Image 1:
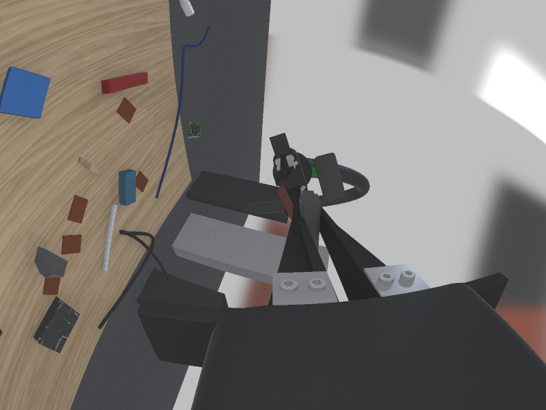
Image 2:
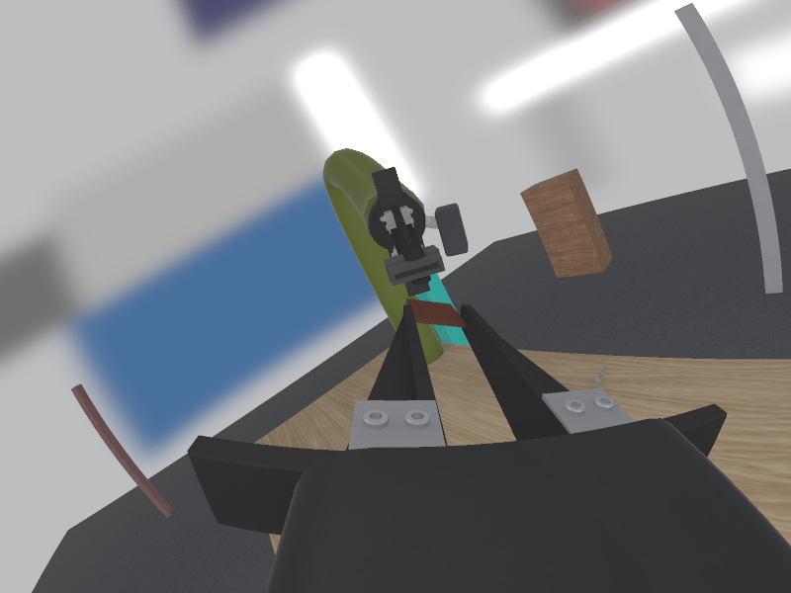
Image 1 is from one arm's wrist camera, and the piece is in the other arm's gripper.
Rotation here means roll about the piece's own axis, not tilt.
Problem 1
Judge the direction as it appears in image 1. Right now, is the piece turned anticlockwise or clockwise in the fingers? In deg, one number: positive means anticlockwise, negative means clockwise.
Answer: 8
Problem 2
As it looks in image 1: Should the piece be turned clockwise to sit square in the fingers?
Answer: Yes
